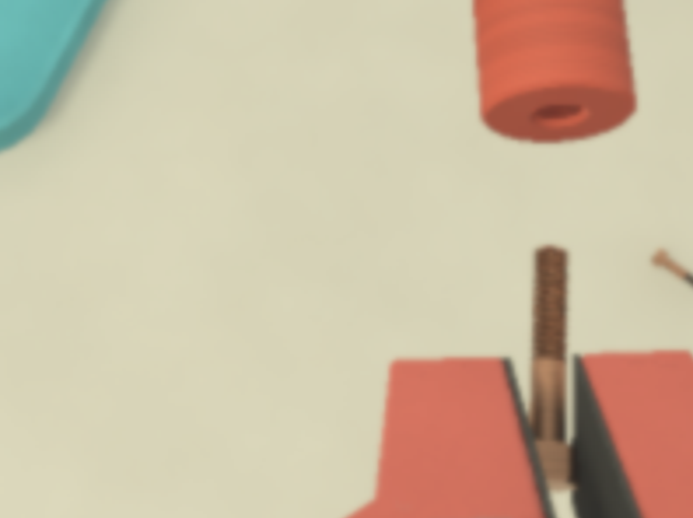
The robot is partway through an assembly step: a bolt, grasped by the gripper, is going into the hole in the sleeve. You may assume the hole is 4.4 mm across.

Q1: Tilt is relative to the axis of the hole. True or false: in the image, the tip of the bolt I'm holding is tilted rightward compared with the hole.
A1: True

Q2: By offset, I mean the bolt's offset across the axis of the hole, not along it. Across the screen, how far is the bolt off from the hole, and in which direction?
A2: 1.8 mm to the left

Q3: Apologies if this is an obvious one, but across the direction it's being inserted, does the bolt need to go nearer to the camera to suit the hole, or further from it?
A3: further

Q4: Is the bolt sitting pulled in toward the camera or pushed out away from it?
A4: Pulled in toward the camera, 6.6 mm.
